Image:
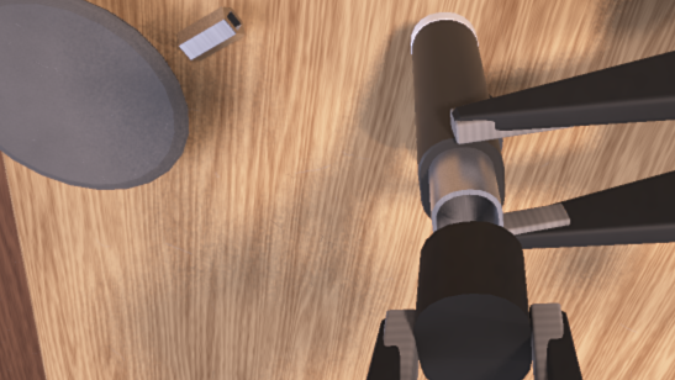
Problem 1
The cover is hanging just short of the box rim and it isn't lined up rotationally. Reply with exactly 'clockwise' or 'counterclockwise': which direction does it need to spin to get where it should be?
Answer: clockwise
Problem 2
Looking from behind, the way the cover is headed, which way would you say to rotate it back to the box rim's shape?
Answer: Clockwise.
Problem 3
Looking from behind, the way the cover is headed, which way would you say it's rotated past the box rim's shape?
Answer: Counterclockwise.
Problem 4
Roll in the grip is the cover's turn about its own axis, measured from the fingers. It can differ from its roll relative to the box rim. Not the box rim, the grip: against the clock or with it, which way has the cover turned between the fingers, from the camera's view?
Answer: against
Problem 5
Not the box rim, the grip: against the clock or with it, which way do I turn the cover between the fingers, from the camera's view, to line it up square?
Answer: with
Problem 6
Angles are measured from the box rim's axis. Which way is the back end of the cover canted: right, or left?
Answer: It's canted left.
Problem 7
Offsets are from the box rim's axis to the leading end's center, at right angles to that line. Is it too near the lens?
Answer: Yes
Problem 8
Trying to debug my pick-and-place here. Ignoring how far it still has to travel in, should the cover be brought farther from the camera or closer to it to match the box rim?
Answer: Farther
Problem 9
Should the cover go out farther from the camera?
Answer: Yes
